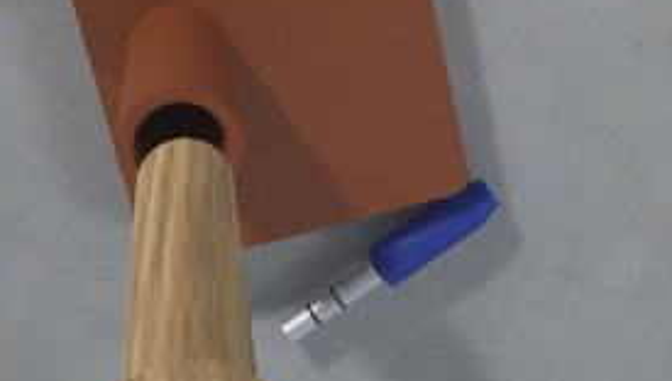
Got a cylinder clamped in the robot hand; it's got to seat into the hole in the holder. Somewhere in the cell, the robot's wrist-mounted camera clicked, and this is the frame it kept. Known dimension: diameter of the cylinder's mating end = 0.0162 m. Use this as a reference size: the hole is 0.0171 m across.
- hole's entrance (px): (179, 148)
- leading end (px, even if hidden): (185, 181)
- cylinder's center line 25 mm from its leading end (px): (186, 256)
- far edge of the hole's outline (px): (180, 191)
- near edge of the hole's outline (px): (178, 104)
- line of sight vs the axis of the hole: 24°
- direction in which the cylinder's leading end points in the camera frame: [-0.08, -0.21, 0.97]
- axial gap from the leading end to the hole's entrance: 14 mm
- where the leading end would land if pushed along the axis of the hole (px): (184, 148)
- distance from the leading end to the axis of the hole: 1 mm
